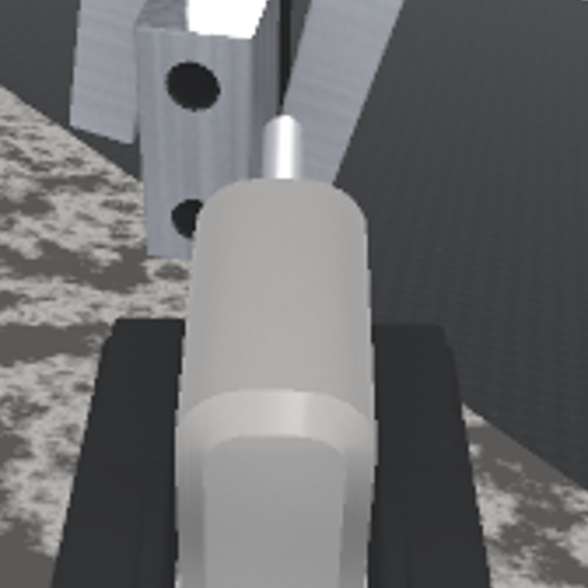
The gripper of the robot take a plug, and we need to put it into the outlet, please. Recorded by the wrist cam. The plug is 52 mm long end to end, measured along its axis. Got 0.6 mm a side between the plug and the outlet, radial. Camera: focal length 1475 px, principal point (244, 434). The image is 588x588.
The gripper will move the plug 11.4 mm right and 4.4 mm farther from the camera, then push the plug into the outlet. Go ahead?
No. That move goes the wrong way. Swing the plug's back end 9° left and 5° farther from the camera, pivoting on its tip. Move the plug 11.4 mm left and 4.4 mm farther from the camera. Then push it straight in.
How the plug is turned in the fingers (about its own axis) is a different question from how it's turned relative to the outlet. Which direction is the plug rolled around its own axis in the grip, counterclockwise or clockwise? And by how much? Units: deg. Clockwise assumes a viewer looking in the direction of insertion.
0°
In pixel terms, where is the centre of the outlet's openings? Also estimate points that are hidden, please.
(194, 156)
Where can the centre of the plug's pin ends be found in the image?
(281, 204)
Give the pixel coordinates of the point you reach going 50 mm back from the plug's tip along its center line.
(273, 527)
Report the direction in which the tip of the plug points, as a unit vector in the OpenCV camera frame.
[0.03, -0.69, 0.73]
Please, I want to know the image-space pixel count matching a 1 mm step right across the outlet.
8.4
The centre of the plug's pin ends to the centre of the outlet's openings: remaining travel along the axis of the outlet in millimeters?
8.6 mm
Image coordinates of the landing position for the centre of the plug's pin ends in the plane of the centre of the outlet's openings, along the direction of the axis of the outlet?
(295, 161)
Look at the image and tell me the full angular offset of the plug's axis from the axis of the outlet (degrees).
10°
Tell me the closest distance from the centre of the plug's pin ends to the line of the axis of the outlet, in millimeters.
12.2 mm
